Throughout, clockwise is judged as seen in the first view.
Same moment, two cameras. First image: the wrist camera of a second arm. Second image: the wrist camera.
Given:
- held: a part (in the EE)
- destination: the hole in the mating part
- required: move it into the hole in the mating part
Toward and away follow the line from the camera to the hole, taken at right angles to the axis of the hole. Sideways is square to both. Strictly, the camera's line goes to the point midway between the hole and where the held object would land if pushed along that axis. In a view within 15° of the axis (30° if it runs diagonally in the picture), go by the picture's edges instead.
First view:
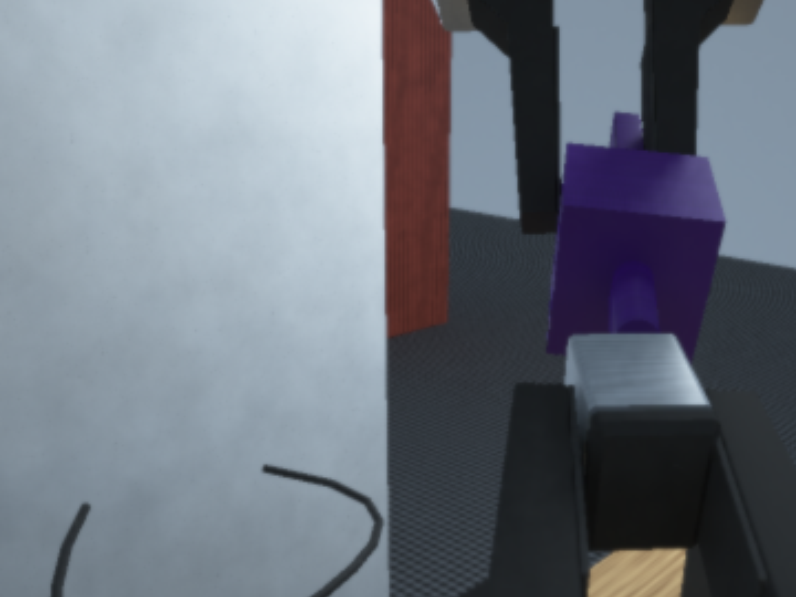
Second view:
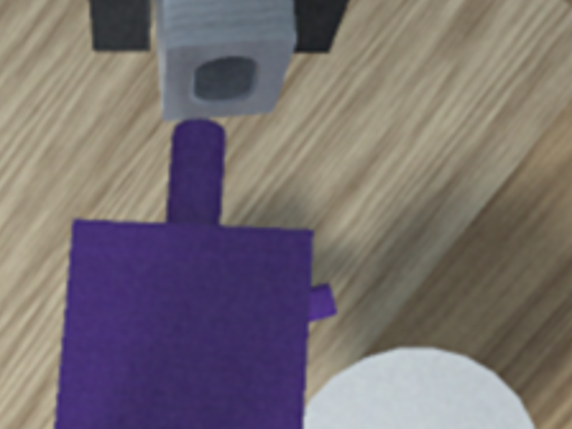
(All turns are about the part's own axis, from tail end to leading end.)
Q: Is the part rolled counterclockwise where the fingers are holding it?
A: no

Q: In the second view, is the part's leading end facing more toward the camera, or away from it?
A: away

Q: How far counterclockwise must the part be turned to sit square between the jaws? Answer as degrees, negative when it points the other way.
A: 6
